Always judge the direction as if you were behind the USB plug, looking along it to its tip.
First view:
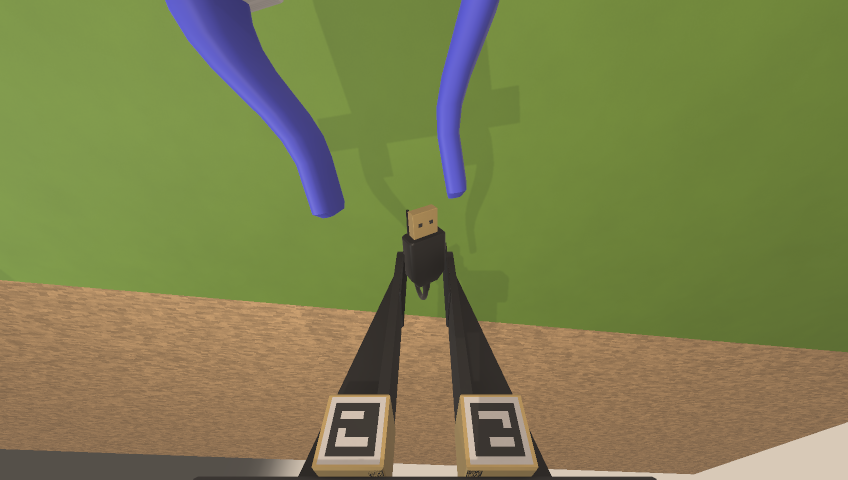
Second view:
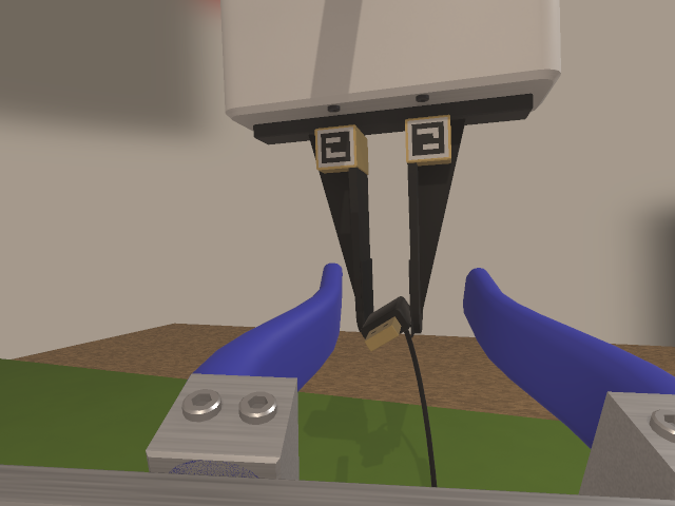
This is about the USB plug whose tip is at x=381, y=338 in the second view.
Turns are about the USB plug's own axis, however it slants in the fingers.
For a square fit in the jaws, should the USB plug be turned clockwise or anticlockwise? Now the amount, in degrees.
anticlockwise, 31°
